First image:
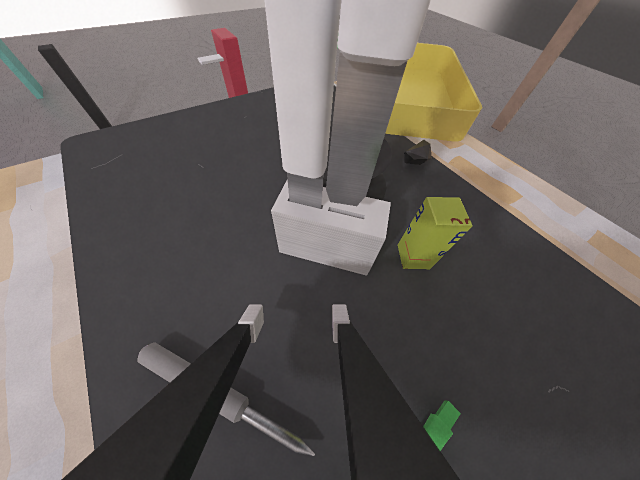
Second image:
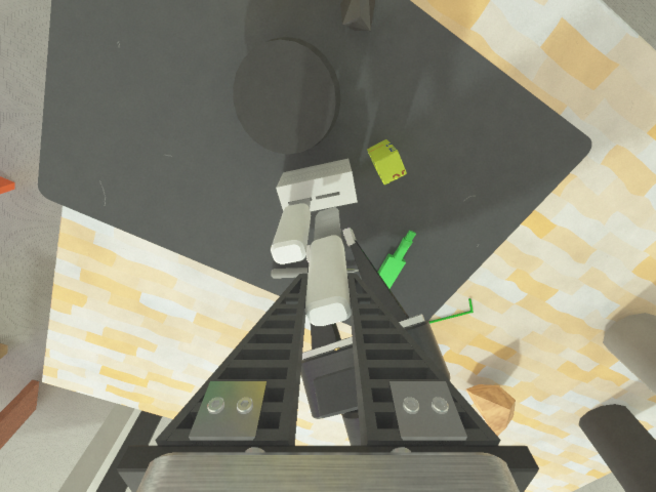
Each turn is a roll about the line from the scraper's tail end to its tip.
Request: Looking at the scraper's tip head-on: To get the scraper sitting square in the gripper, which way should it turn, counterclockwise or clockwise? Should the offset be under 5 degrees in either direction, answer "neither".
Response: counterclockwise

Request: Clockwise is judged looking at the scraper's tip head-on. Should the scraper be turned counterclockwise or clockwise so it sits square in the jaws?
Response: counterclockwise

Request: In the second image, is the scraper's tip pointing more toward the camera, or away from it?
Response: away
